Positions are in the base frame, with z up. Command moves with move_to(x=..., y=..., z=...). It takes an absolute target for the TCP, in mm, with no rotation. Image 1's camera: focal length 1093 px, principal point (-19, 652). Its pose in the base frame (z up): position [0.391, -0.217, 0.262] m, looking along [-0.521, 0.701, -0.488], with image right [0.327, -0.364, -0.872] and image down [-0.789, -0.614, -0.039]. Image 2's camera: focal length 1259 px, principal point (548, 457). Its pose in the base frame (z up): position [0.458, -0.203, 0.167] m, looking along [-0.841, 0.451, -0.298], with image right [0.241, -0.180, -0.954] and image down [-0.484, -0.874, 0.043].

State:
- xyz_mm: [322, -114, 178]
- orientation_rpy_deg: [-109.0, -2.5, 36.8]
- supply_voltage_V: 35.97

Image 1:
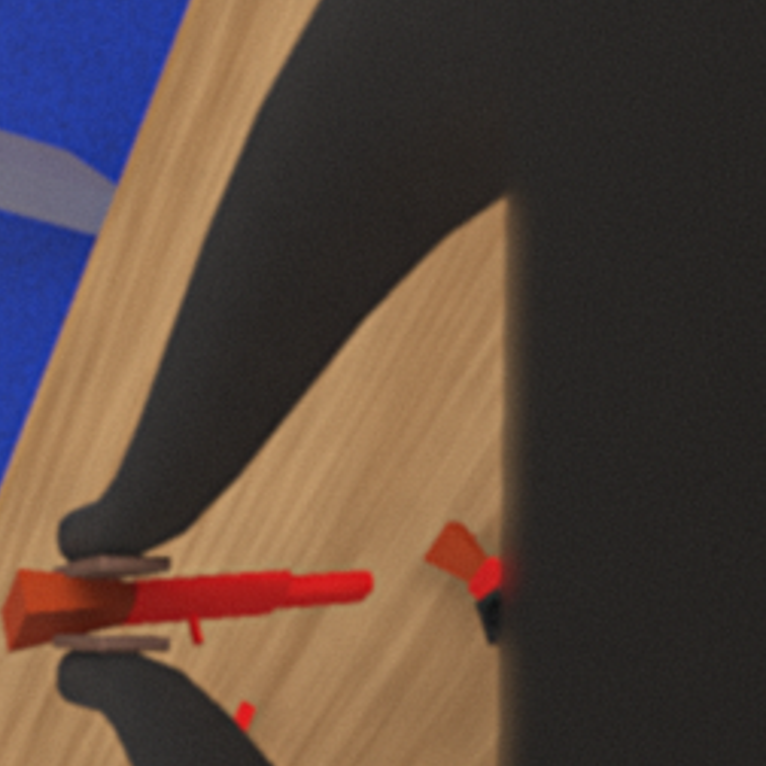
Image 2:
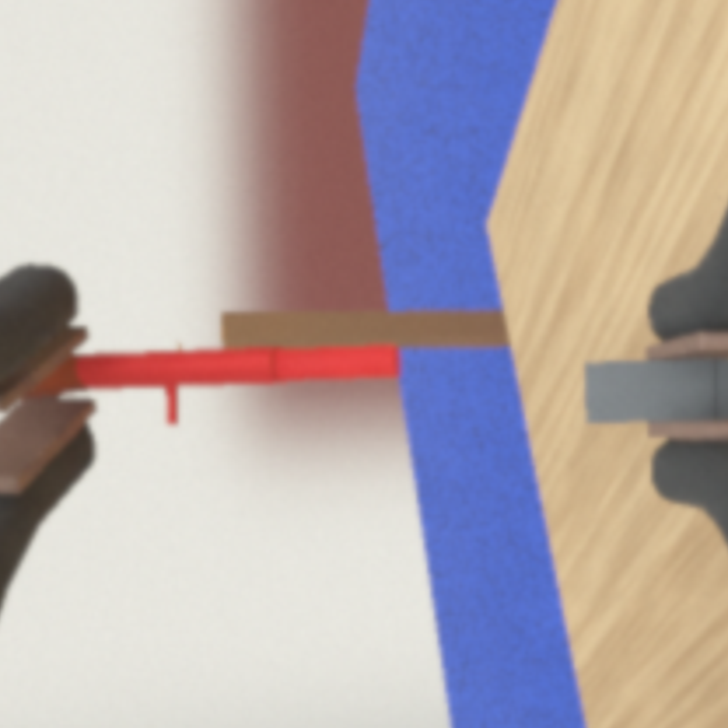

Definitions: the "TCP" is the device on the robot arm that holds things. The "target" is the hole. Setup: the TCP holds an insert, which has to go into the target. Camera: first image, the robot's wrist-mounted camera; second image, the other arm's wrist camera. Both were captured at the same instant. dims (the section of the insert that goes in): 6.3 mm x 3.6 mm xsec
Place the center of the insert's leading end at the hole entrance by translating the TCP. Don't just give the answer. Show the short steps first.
Now at [322, -114, 178]
Move by [2, -6, -22]
x: 322 + 2 = 324
y: -114 - 6 = -120
z: 178 - 22 = 156
=> move_to(x=324, y=-120, z=156)
